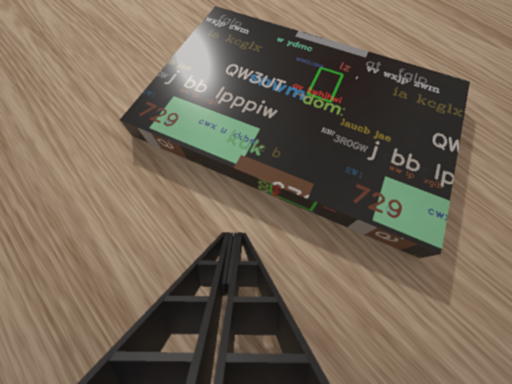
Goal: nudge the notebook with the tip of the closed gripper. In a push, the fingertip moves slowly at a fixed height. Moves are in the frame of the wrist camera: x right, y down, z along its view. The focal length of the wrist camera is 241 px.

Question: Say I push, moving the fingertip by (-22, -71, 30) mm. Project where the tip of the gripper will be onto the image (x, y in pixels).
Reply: (198, 97)

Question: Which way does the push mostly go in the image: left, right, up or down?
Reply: up

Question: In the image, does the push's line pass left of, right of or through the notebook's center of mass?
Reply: Left of it

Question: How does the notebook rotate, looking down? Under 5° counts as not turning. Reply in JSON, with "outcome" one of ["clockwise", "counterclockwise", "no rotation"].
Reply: {"outcome": "clockwise"}
